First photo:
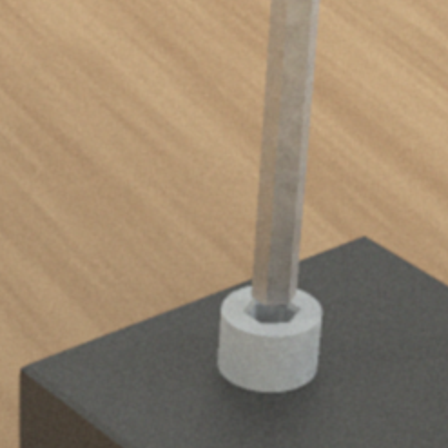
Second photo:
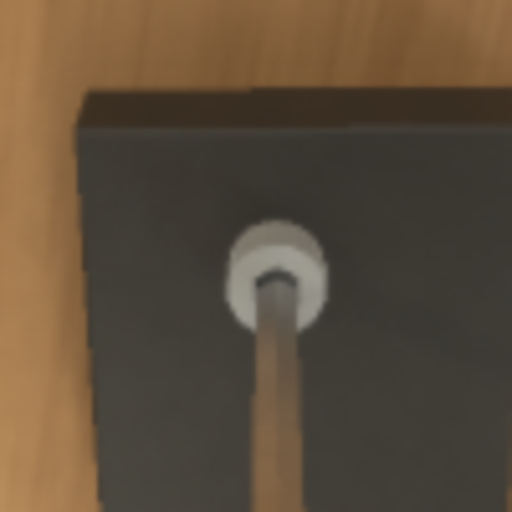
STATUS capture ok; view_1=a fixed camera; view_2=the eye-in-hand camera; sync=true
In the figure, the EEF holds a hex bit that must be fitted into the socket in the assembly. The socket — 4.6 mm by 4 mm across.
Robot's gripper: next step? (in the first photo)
It's lined up and straight, so slide it straight in.
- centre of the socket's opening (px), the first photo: [271, 310]
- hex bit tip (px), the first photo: [273, 297]
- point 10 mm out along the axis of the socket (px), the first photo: [279, 216]
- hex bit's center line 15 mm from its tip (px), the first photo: [284, 153]
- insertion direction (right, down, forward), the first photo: [0.03, 0.77, 0.63]
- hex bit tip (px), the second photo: [276, 298]
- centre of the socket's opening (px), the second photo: [276, 290]
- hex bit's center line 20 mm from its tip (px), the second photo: [277, 392]
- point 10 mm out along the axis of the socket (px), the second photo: [276, 335]
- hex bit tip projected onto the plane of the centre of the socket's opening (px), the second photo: [276, 292]
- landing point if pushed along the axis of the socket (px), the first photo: [272, 310]
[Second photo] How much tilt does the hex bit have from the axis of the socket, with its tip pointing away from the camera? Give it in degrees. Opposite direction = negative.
1
